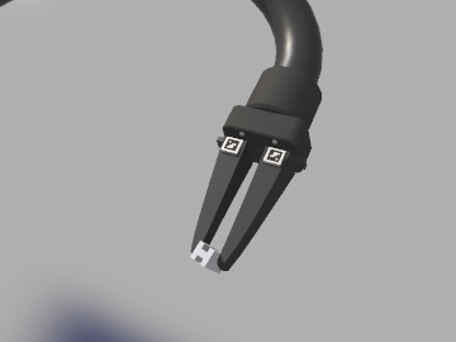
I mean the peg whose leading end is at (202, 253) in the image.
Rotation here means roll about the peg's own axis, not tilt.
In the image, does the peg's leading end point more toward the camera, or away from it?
toward

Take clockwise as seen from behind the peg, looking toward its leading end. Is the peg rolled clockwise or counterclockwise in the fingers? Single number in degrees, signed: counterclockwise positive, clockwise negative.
15
